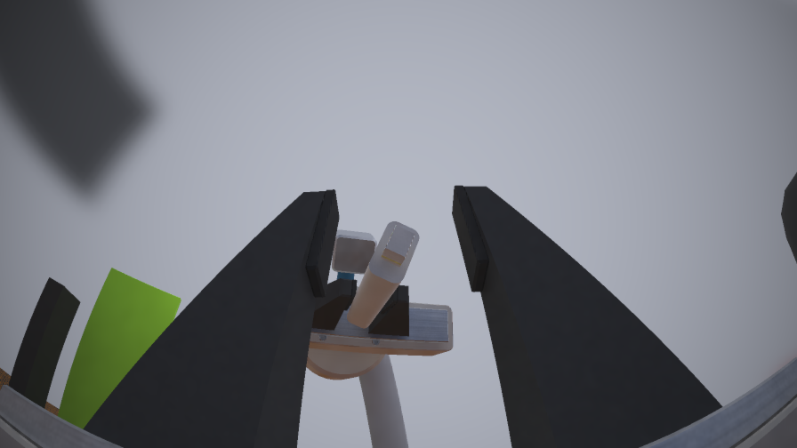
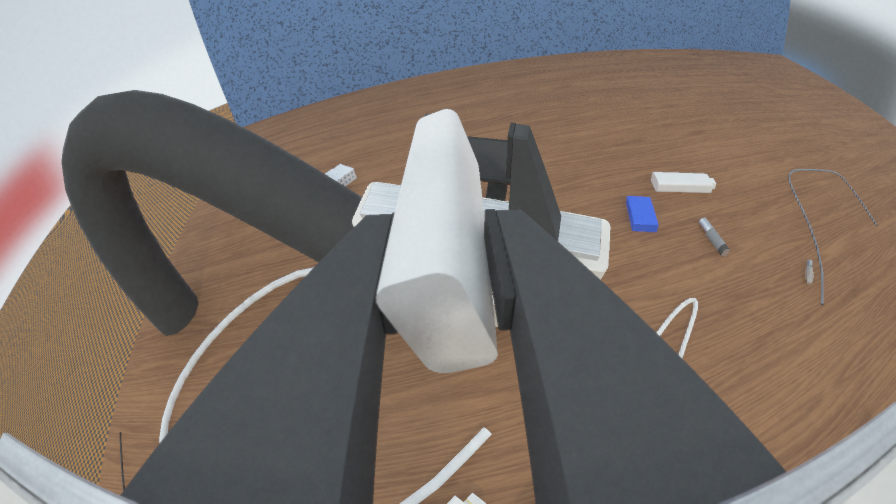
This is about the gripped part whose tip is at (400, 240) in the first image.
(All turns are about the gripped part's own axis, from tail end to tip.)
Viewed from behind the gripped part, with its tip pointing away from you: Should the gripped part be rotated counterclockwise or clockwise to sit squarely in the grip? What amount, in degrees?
21° clockwise
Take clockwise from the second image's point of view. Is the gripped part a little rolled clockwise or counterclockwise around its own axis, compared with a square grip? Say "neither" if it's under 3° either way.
counterclockwise
